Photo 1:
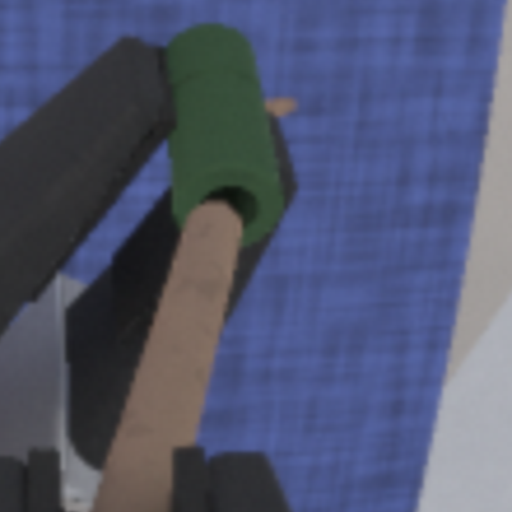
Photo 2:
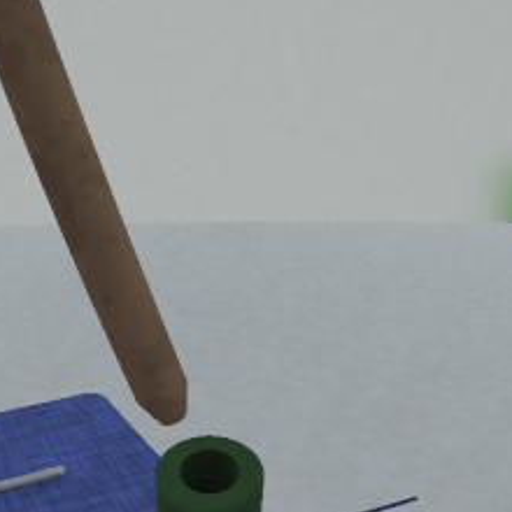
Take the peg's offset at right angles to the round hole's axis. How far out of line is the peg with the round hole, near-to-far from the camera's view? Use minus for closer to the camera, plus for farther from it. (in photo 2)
+2 mm
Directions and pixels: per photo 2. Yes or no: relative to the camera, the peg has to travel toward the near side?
Yes
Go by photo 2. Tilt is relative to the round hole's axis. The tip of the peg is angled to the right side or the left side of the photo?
It is angled to the right side.
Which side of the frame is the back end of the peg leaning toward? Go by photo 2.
Left
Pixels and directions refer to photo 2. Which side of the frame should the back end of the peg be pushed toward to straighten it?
Right
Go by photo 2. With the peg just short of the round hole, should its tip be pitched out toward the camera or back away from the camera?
Back away from the camera
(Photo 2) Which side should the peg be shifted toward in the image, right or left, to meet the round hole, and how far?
Right, 3 mm
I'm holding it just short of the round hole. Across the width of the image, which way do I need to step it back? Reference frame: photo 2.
To the right.
